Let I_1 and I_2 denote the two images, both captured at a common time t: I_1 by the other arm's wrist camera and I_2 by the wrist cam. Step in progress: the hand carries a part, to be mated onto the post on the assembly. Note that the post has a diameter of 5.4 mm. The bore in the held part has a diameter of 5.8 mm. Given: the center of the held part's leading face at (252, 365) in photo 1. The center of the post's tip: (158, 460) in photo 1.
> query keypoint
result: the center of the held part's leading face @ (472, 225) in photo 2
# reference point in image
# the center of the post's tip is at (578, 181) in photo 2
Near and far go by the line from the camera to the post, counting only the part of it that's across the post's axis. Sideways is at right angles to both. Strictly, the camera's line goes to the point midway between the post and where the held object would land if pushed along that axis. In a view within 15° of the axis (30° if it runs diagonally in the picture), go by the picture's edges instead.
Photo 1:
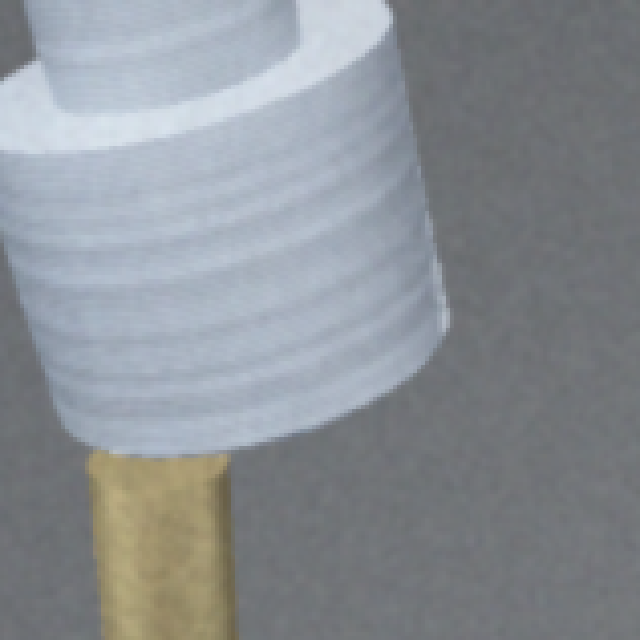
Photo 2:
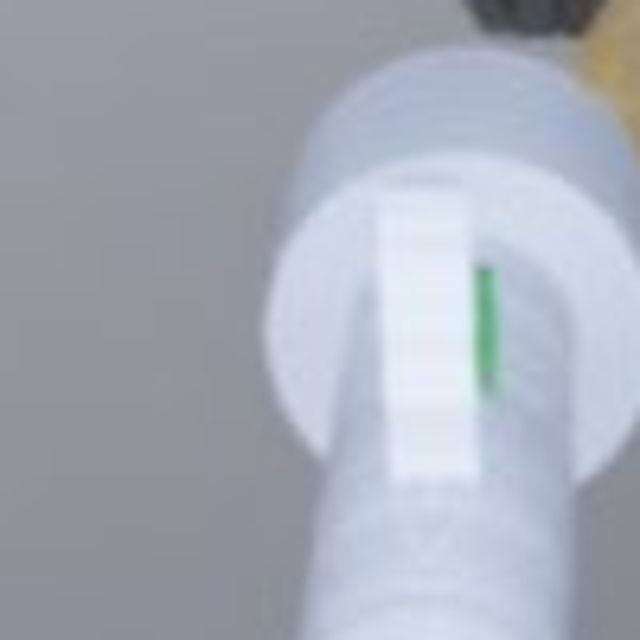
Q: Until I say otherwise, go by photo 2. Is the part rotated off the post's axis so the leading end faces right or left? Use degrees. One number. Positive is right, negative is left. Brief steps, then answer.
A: Leading end at (472, 225)
30 mm back along its center line: (440, 587)
If it were straight, that would be at (268, 579)
The difference has a component of 154.0 px right
At about 29.98 px/mm, that's 154.0 / 29.98 = 5.1 mm
Its rear end leans asin(5.1 / 30) = 10° that way, so its leading end points left
Final answer: -10

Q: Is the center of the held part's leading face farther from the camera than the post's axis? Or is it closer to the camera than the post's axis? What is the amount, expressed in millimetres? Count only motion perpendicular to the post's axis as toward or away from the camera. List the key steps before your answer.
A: Photo 2: leading end at (472, 225), post at (578, 181)
Photo 1: leading end at (252, 365), post at (158, 460)
Let g be the gap along the axis, d the offset away from photo 2's camera, and s the offset to the right in photo 2
s ≈ -2.9 mm
In photo 2 it looks 3.6 mm out along the axis: 0.43 g + 0.9 d + 0.02 s = 3.6
In photo 1 it looks 3.2 mm out along the axis: 0.91 g + 0.36 d + 0.22 s = 3.2
Solving: g = 3.2 mm, d = 2.5 mm
Final answer: farther, 2.5 mm

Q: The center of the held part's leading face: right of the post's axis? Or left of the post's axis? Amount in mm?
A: left, 2.9 mm
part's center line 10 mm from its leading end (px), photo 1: (183, 93)
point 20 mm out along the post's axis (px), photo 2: (465, 394)
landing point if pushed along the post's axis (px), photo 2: (490, 193)
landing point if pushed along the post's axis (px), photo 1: (255, 447)

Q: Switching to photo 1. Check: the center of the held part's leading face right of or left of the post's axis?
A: right

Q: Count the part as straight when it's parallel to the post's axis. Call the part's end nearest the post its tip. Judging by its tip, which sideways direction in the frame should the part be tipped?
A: Left

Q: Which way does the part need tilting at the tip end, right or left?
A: Left
